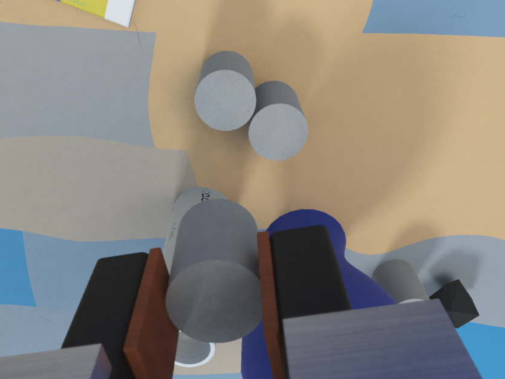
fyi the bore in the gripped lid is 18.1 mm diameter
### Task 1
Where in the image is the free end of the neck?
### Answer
(187, 348)
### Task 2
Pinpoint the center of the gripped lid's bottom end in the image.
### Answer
(218, 235)
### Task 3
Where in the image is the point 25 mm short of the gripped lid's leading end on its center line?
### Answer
(216, 290)
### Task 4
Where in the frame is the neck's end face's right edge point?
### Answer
(215, 350)
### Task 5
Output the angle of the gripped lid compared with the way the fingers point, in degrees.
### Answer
4.1°
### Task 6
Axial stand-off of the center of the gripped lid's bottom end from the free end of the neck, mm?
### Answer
2.8 mm
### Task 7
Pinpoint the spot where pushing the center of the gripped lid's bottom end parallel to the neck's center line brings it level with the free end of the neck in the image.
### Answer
(218, 229)
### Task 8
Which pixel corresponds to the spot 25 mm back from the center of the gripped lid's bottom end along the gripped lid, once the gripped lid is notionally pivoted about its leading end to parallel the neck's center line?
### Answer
(214, 296)
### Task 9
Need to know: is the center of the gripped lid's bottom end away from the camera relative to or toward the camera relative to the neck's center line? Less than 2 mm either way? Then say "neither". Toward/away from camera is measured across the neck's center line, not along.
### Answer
toward
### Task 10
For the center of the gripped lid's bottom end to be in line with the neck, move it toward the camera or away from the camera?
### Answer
away
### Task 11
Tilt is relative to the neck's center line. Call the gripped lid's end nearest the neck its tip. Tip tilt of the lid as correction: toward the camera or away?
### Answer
As correction, the tip should be tilted 4.0° toward the camera.
